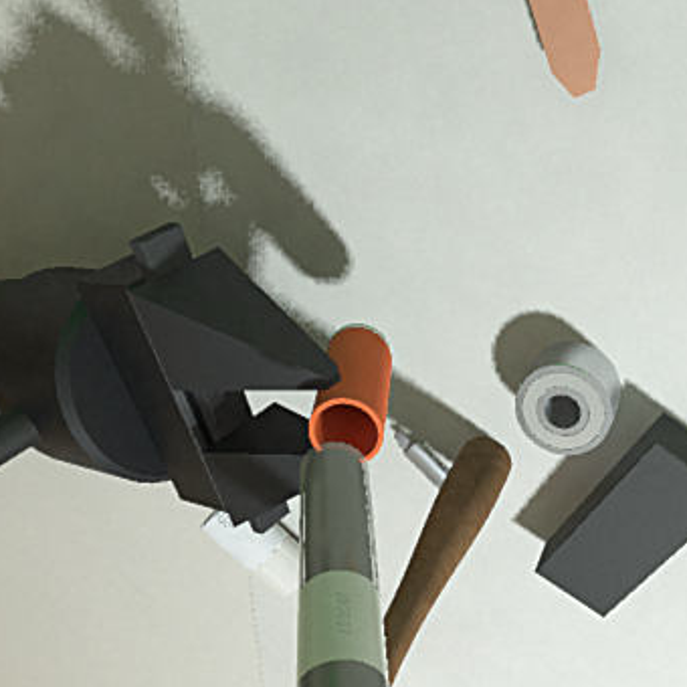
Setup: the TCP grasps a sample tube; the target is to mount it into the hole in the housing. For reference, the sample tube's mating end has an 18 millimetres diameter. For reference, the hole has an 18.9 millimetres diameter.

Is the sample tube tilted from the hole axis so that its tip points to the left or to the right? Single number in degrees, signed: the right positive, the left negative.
-7
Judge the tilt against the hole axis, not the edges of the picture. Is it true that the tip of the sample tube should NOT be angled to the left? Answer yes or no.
yes
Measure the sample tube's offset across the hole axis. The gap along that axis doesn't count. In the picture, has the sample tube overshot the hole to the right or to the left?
It has overshot to the left.
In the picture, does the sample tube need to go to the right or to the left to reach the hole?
It needs to go to the right.
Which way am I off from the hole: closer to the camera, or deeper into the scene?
Closer to the camera.
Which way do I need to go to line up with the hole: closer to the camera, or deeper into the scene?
Deeper into the scene.
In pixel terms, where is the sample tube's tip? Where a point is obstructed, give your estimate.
(335, 470)
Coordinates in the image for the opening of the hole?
(346, 433)
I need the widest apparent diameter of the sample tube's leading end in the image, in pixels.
62 px
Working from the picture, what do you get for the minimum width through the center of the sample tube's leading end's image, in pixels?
52 px
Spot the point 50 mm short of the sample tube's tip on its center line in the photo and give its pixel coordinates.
(339, 590)
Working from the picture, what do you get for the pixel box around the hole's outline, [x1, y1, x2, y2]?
[314, 403, 378, 461]
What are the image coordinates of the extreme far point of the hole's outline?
(341, 460)
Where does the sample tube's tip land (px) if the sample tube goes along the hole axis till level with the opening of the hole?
(344, 418)
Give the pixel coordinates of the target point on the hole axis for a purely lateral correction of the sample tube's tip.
(337, 484)
